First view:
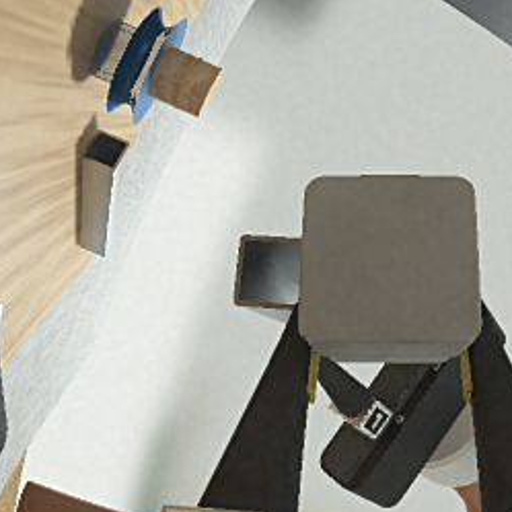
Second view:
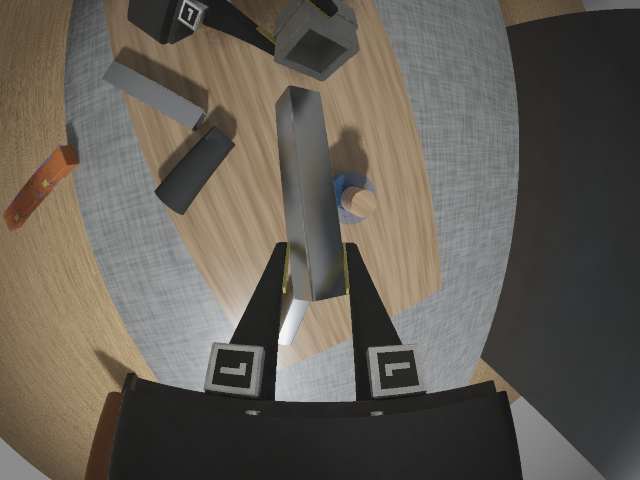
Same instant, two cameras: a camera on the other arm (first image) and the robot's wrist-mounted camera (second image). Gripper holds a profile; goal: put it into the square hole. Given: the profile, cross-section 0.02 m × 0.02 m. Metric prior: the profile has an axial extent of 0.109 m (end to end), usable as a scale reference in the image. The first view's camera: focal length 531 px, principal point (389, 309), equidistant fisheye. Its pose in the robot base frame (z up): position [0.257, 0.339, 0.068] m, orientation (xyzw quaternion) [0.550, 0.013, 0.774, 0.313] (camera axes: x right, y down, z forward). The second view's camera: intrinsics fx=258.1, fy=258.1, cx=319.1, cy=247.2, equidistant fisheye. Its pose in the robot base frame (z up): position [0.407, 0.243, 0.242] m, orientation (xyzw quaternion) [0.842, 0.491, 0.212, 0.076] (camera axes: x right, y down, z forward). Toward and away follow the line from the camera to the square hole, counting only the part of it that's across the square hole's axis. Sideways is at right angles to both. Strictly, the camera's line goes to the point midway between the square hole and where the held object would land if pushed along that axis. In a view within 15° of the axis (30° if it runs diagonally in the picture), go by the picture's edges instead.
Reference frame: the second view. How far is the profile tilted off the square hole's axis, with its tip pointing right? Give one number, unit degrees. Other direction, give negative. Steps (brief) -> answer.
Tip at (297, 98)
50 mm back along its center line: (306, 177)
If it were straight, that would be at (295, 175)
The difference has a component of 10.8 px right
At about 2.01 px/mm, that's 10.8 / 2.01 = 5.4 mm
Its tail end leans asin(5.4 / 50) = 6° that way, so its tip points left
=> -6

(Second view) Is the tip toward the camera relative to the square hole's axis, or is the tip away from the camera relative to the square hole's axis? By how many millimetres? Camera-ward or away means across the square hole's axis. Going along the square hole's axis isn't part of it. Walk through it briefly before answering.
The second view: tip at (297, 98), square hole at (315, 53)
The first view: tip at (270, 271), square hole at (389, 303)
Let g be the gap along the axis, d the offset away from the second view's camera, and s the offset to the right in the second view
s ≈ -9.4 mm
In the second view it looks 26.3 mm out along the axis: 0.63 g + 0.78 d + 0.04 s = 26.3
In the first view it looks -32.4 mm across the axis (right is positive): -0.84 d + 0.54 s = -32.4
Solving: g = 2.1 mm, d = 32.5 mm
=> away, 32.5 mm

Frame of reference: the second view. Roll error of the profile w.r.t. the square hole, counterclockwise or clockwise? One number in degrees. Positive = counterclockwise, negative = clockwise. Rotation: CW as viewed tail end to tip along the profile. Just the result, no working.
4

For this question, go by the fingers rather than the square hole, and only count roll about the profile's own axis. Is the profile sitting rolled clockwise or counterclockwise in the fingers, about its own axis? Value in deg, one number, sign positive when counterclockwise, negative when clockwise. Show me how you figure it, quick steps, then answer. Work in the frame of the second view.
Across its tip, its midline runs from (281, 95) to (312, 101)
Square in the fingers, that would run from (279, 100) to (314, 96)
So it's rolled about 31° clockwise
=> -31

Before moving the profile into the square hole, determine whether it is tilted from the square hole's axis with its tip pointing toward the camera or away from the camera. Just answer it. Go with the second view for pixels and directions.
toward

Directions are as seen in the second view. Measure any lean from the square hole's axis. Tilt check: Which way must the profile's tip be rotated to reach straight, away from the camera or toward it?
The tip must be rotated 4° away from the camera.

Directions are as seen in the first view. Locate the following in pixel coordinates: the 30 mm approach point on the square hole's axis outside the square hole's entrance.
(389, 326)

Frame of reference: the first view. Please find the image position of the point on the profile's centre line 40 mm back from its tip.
(295, 290)

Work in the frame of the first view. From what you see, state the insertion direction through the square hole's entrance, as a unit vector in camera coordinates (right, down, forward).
[0.00, -0.22, -0.97]

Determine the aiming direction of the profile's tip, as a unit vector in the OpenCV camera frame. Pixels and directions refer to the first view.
[0.01, -0.09, -1.00]

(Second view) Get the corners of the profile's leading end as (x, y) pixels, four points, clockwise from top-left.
(288, 84), (321, 92), (304, 110), (274, 105)

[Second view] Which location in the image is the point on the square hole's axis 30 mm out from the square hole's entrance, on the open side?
(316, 97)

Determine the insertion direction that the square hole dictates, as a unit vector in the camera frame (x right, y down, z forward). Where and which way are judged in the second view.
[-0.02, -0.99, 0.14]

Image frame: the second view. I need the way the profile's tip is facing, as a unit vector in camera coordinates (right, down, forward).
[-0.12, -0.99, 0.06]

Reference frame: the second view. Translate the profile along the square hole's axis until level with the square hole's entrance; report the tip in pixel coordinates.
(297, 95)

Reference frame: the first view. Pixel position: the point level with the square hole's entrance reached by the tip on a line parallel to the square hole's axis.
(269, 269)

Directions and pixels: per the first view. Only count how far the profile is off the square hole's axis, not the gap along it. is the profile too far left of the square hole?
yes

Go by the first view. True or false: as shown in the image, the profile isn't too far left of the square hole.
False
